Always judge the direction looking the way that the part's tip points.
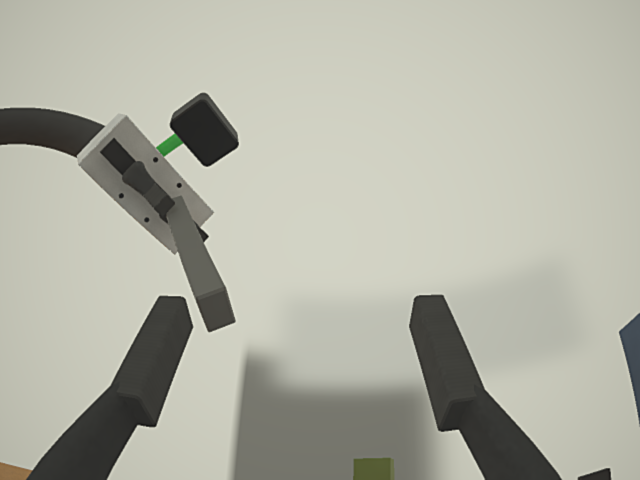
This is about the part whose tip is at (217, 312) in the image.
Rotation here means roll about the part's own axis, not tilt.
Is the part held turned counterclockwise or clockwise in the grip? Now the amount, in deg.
counterclockwise, 27 deg
